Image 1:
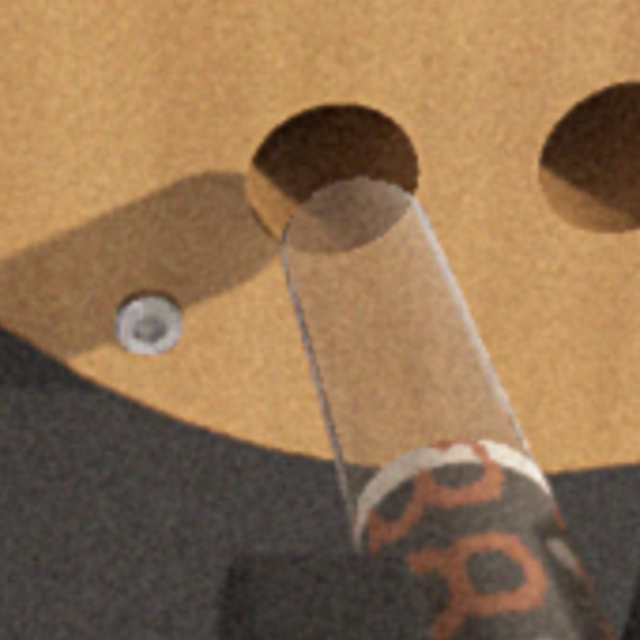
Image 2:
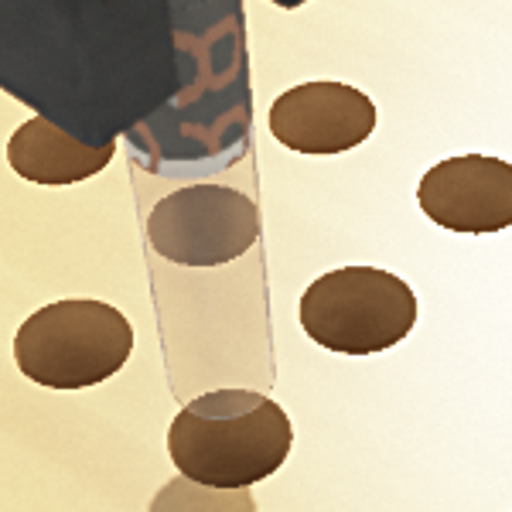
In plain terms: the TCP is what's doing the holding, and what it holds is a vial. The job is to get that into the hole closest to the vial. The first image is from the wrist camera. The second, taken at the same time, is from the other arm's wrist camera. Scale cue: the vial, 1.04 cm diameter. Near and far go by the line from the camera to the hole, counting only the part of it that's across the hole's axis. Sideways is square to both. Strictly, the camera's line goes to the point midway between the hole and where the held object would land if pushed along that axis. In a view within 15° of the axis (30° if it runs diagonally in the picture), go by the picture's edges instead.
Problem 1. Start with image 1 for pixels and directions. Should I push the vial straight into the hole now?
Yes. It's lined up and straight, so push it straight in.

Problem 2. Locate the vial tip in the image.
(353, 239)

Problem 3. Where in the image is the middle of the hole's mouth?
(332, 180)

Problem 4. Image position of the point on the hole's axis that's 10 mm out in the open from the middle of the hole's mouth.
(357, 251)

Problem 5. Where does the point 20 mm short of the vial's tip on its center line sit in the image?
(415, 415)

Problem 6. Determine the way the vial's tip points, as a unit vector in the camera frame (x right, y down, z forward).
[-0.01, -0.52, 0.85]

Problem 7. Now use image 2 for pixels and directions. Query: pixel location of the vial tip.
(222, 381)

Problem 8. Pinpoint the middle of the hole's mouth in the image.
(230, 437)

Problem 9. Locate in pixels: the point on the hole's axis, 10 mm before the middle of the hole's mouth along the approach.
(220, 369)

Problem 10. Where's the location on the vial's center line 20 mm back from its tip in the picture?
(200, 220)

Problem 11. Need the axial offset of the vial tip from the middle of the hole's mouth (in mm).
8.3

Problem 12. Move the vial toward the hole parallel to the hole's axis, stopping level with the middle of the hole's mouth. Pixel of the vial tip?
(230, 437)

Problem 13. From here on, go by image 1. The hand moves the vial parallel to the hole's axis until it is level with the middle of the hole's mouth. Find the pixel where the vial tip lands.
(332, 180)

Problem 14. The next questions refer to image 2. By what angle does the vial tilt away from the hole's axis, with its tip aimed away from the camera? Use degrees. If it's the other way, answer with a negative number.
0
